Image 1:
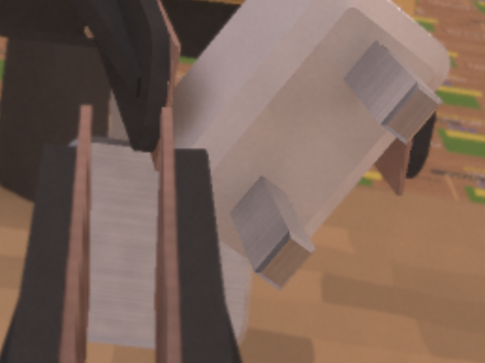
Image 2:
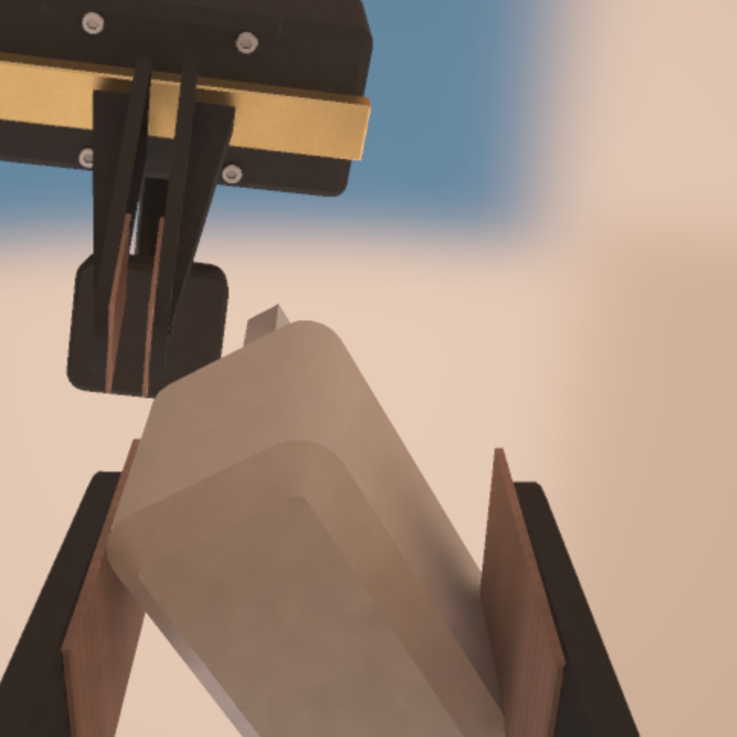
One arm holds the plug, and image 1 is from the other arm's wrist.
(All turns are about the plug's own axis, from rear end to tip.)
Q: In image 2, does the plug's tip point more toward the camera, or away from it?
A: away

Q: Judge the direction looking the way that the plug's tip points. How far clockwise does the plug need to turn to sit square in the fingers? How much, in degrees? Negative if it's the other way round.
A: 30.5

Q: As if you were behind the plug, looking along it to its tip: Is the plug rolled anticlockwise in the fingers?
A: yes
